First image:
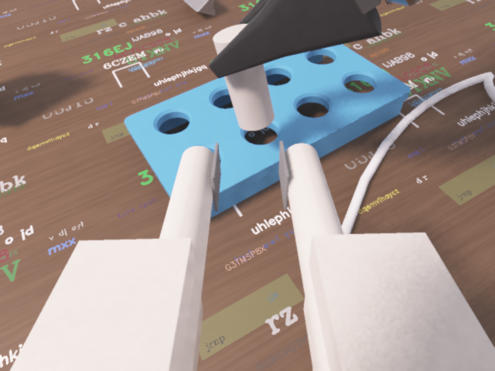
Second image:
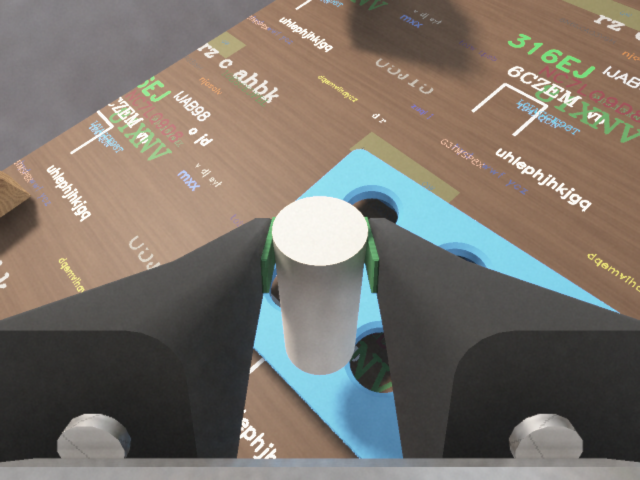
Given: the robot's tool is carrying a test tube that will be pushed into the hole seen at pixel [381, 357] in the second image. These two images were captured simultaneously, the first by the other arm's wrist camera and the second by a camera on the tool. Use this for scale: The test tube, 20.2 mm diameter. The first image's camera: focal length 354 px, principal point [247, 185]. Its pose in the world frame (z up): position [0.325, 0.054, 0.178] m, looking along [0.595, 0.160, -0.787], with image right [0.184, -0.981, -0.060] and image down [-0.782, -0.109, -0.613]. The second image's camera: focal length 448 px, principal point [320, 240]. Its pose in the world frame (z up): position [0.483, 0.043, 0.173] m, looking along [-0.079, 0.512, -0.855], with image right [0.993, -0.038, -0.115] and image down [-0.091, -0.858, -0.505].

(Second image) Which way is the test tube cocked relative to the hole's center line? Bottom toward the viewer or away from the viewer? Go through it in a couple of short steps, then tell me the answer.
Bottom at [320, 344]
30 mm back along its center line: [320, 281]
If it were straight, that would be at [305, 304]
The difference has a component of 21.7 px away from the viewer
At about 3.84 px/mm, that's 21.7 / 3.84 = 5.7 mm
Its top leans asin(5.7 / 30) = 11° that way, so its bottom points toward the viewer
Answer: Toward
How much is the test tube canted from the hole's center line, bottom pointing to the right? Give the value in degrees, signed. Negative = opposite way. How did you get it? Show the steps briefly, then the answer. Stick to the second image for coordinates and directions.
Bottom at [320, 344]
30 mm back along its center line: [320, 281]
If it were straight, that would be at [305, 304]
The difference has a component of 17.5 px to the right
At about 4.19 px/mm, that's 17.5 / 4.19 = 4.2 mm
Its top leans asin(4.2 / 30) = 8° that way, so its bottom points to the left
Answer: -8
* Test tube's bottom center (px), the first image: [256, 121]
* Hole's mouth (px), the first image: [260, 130]
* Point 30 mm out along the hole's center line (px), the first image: [259, 91]
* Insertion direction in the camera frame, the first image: [0.06, 0.61, 0.79]
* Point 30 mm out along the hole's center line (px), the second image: [382, 327]
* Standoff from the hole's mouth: 24.1 mm
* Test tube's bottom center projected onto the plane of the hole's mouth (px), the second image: [328, 366]
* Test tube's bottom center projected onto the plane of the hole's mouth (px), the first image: [258, 151]
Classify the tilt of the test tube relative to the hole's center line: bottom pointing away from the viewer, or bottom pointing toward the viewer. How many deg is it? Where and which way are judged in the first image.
9 degrees toward
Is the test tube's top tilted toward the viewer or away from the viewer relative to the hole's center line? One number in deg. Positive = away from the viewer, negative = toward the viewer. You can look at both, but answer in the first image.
+9
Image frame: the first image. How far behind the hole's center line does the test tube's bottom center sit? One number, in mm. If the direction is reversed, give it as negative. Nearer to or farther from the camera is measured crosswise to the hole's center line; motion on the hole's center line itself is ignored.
-18.2
